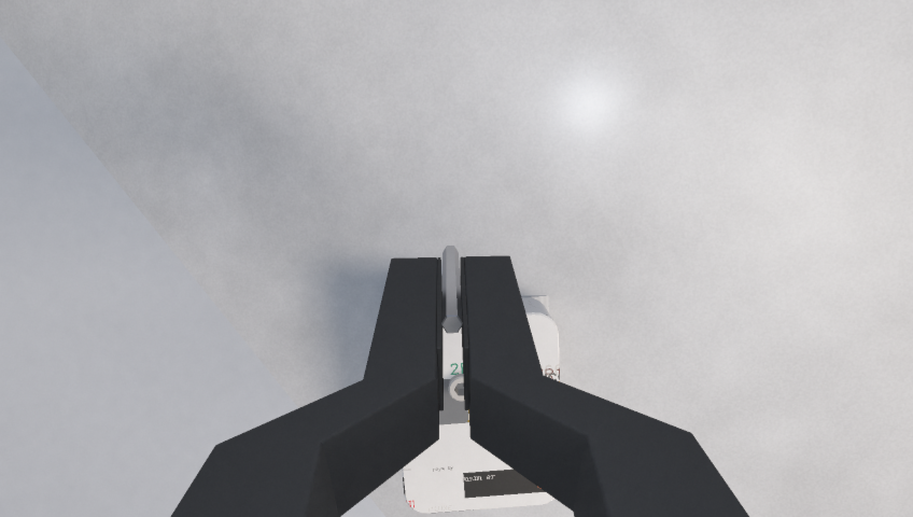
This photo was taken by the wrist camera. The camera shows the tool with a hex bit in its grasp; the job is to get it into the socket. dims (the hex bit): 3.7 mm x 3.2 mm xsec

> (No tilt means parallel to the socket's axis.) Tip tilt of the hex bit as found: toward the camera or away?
As found, the tip is tilted 3° toward the camera.
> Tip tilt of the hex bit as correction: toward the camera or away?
As correction, the tip should be tilted 3° away from the camera.
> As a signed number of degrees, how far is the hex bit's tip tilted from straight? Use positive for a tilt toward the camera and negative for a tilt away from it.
+3°
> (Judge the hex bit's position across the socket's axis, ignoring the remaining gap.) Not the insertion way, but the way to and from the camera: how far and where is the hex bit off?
43.3 mm too close to the camera
